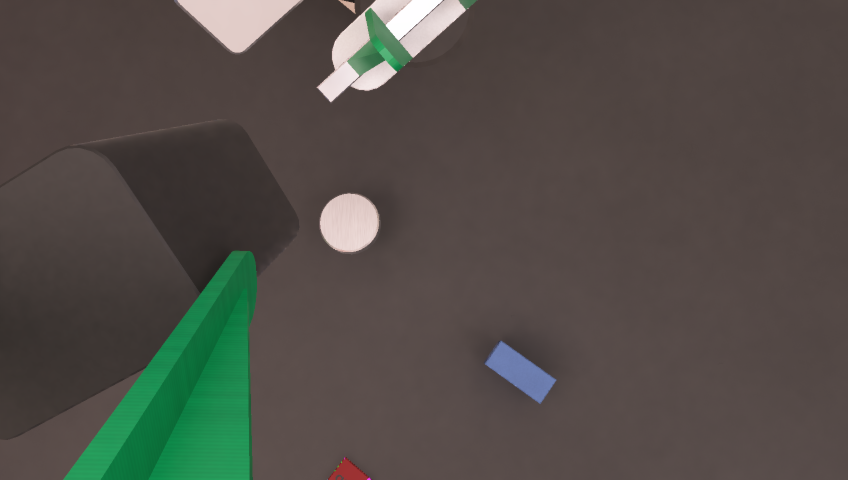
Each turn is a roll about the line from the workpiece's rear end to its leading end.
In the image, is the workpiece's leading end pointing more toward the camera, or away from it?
Away

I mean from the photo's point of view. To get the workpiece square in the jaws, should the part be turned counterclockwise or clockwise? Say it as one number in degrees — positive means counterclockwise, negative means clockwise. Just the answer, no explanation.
-31

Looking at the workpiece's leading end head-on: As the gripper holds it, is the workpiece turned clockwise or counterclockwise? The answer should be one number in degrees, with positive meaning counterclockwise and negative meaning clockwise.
-31

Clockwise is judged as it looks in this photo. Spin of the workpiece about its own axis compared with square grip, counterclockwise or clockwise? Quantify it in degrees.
Counterclockwise, 31 deg
